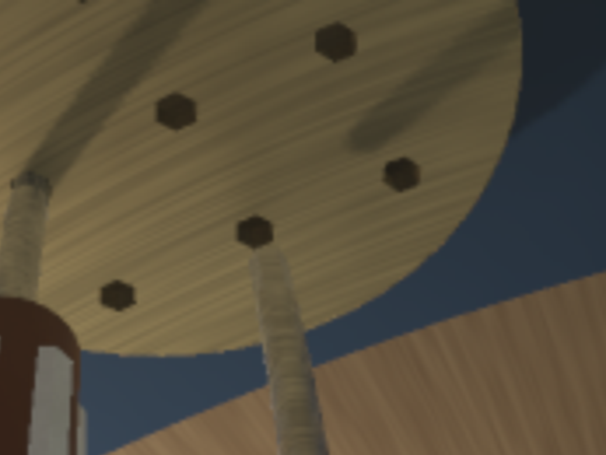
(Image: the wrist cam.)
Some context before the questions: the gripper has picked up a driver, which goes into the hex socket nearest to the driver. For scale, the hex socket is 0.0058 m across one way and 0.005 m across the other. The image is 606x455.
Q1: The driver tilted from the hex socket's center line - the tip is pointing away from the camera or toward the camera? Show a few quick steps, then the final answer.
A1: If it were straight, the driver would be seen about 31° from end-on
It's seen about 33° from end-on
Its rear end leans 33 - 31 = 2° away from the camera, so its tip points toward the camera
So: toward

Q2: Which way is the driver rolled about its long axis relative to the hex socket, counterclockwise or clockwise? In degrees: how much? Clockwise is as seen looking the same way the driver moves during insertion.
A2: clockwise, 22 degrees

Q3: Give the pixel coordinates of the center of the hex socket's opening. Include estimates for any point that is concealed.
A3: (255, 232)

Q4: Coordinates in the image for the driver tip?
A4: (267, 259)

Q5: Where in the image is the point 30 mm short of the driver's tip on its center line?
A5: (295, 404)

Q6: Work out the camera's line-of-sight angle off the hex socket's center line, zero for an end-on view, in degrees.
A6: 29 degrees

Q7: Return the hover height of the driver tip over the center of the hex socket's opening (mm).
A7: 8.5 mm

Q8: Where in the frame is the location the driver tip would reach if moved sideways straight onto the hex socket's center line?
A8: (262, 261)

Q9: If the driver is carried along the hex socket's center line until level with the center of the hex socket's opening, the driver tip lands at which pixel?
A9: (260, 230)

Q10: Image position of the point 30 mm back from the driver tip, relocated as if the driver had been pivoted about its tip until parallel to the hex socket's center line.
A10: (300, 396)
